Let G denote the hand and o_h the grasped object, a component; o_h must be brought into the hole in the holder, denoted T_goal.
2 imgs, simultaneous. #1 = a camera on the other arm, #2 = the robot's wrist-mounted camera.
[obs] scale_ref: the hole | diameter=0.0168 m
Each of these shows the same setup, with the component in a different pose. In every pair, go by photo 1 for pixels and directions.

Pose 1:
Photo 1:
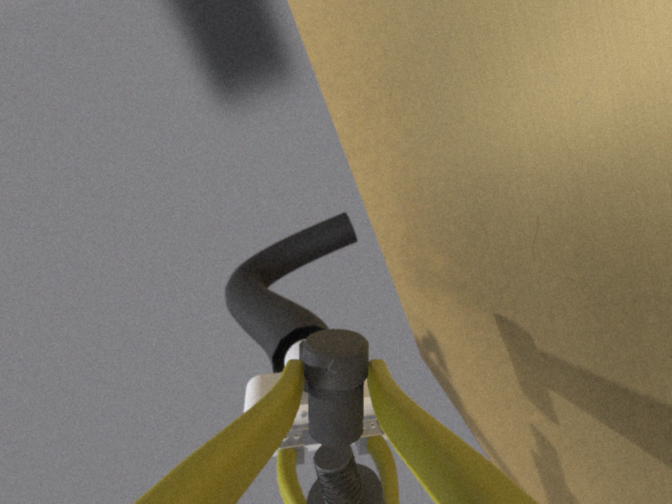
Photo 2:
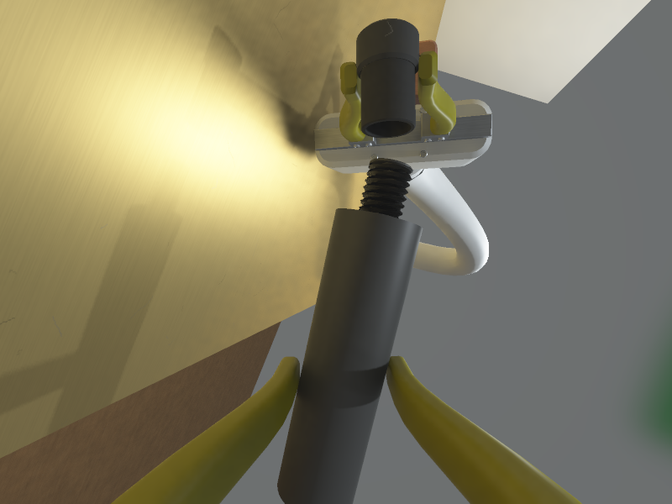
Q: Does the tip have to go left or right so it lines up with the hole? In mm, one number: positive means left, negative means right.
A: -1.3
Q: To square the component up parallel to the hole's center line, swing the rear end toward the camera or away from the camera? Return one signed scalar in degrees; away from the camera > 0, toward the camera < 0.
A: -3
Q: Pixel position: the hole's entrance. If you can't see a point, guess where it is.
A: (336, 428)
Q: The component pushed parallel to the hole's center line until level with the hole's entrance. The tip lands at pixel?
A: (332, 418)
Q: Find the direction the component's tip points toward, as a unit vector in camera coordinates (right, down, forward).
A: [-0.23, -0.95, -0.19]

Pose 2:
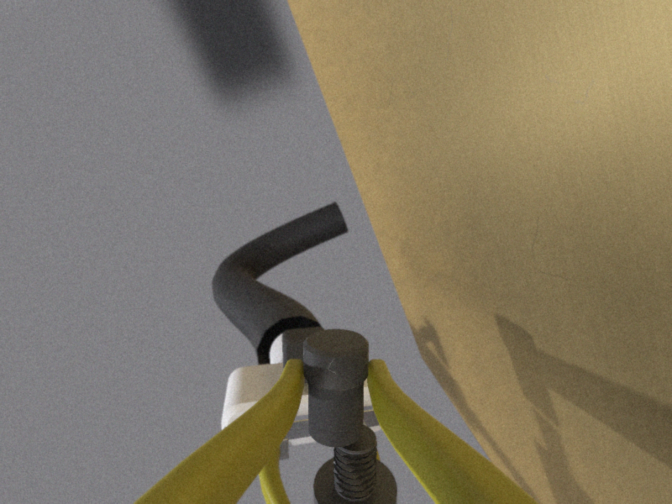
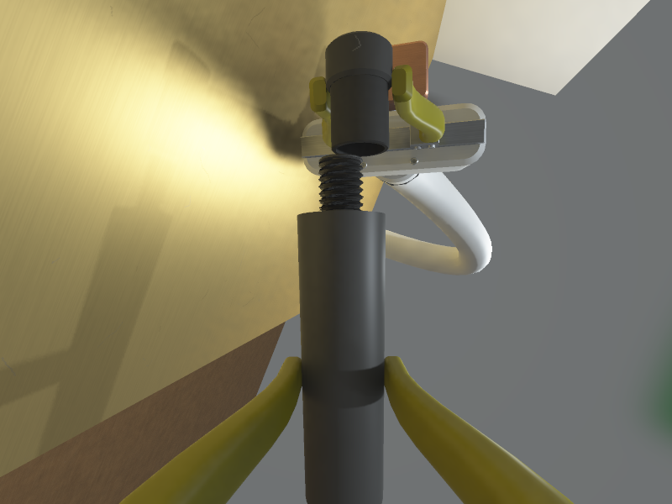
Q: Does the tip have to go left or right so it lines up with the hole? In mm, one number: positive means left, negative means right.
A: 7.1
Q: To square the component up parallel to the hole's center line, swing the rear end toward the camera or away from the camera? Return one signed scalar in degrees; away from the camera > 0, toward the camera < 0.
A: -1
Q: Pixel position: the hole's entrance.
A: (336, 428)
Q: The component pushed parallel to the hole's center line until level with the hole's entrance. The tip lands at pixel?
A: (355, 429)
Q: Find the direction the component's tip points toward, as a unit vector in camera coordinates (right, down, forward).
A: [0.00, -0.99, -0.16]

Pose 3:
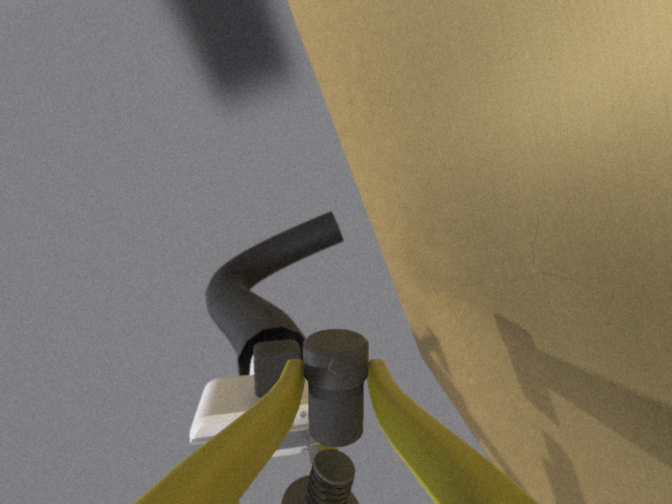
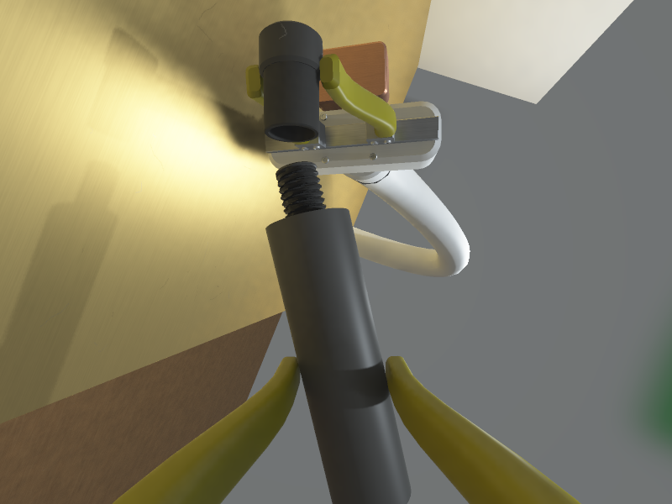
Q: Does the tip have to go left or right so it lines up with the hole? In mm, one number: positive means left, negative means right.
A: -0.4
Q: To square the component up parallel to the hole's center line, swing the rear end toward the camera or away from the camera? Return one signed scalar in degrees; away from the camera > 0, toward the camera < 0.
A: -2
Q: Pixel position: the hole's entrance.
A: (336, 428)
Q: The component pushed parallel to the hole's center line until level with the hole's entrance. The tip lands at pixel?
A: (334, 433)
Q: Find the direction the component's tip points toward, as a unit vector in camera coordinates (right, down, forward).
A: [0.23, -0.96, -0.16]

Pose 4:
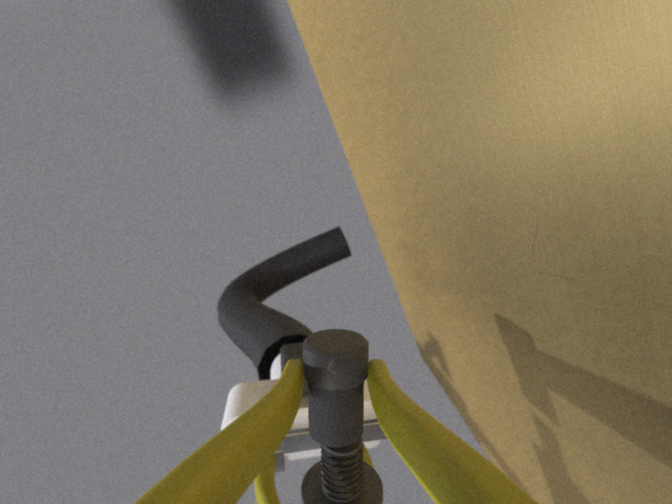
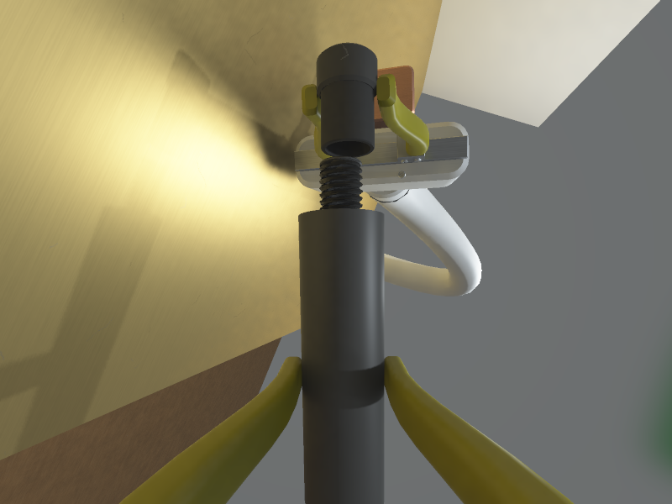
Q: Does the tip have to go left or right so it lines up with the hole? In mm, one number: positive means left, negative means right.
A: 2.3
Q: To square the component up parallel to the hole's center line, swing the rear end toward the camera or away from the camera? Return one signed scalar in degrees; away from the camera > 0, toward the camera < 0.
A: 0
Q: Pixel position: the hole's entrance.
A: (336, 428)
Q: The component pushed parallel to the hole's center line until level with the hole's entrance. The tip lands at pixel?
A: (342, 425)
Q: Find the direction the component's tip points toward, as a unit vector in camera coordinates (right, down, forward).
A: [0.00, -0.99, -0.14]

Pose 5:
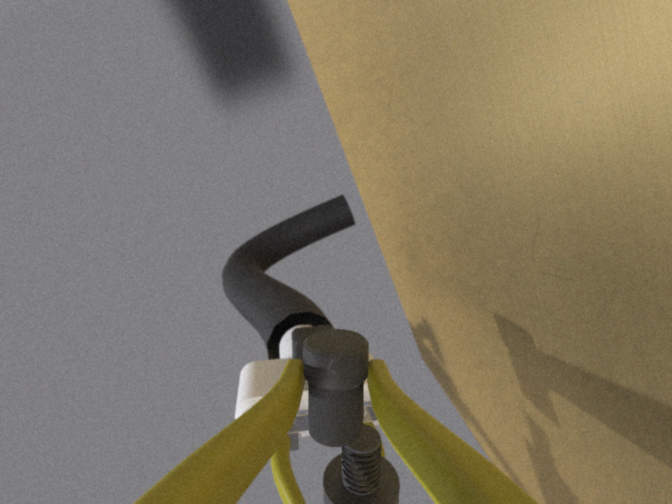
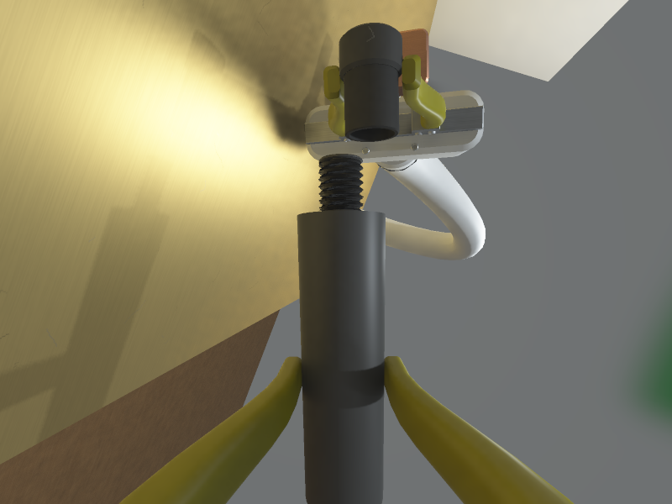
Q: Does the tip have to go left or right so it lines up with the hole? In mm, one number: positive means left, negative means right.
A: 9.7
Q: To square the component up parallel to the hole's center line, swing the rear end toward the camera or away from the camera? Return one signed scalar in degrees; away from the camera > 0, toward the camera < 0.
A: -3
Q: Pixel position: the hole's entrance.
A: (336, 428)
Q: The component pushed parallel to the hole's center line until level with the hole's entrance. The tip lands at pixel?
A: (361, 413)
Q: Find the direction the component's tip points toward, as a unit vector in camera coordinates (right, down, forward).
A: [0.00, -0.98, -0.19]
